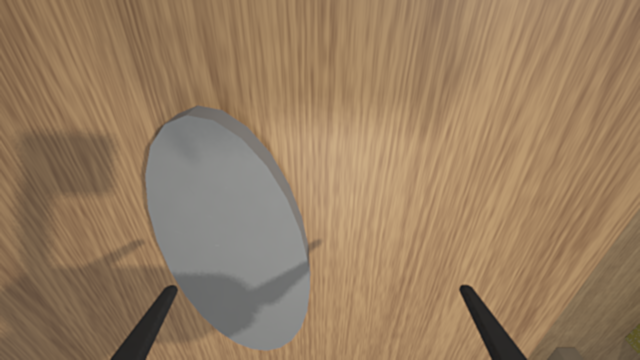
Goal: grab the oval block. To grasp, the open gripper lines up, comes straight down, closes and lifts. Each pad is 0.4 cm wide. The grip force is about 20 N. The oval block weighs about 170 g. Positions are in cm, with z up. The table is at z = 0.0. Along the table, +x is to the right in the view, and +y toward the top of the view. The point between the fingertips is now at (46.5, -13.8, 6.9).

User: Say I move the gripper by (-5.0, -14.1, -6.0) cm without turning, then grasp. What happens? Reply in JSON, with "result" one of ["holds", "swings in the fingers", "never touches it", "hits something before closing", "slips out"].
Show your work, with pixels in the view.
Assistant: Open fingertips: (190, 338) and (323, 338)
Their height above the table: 1.0 cm
Way in: clear.
The fingers overlap it by 0.4 cm from their tips.
They meet a corner or a slope.
That's too steep for friction to hold.
Answer: {"result": "slips out"}

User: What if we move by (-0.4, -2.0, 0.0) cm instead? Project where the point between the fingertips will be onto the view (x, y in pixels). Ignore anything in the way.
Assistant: (309, 319)

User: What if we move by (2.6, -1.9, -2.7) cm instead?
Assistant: (370, 266)

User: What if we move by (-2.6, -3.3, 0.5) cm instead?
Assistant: (256, 348)

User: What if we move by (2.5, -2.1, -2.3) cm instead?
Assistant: (371, 274)

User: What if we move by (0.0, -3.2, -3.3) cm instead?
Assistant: (318, 274)
